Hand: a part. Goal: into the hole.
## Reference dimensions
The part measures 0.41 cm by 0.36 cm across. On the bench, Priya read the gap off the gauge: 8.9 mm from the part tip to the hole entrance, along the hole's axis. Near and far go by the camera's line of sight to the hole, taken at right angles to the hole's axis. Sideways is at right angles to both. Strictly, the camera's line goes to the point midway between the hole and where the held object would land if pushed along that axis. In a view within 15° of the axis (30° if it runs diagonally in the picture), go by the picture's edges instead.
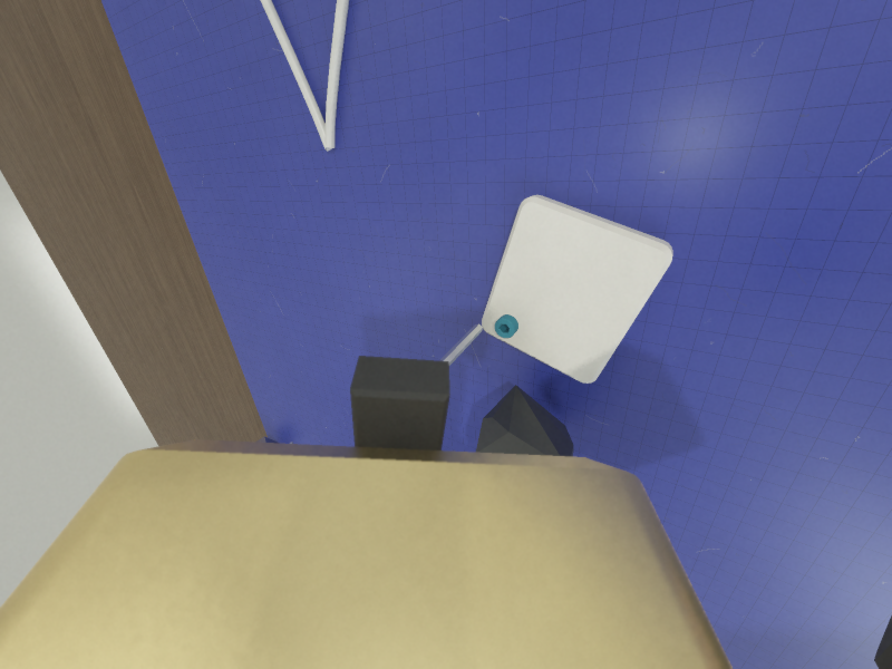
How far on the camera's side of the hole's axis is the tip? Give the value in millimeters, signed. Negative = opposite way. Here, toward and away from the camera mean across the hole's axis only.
-2.9

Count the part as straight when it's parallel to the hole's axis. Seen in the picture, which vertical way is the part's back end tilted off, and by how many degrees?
Down, 2°

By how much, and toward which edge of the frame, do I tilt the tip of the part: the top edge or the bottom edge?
2° toward the bottom edge

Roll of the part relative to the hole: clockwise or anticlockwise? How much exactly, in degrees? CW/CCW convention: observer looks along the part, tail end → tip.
Unclear from this view: probably between 1° clockwise and 33° anticlockwise. A closer look or another angle would help.

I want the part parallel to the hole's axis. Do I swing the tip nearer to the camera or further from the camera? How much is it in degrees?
further, 3°

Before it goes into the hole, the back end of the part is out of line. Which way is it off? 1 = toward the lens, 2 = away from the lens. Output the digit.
2
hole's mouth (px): (504,328)
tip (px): (478,327)
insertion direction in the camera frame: [0.51, -0.42, 0.75]
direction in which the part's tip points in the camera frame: [0.51, -0.47, 0.72]
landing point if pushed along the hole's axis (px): (487,319)
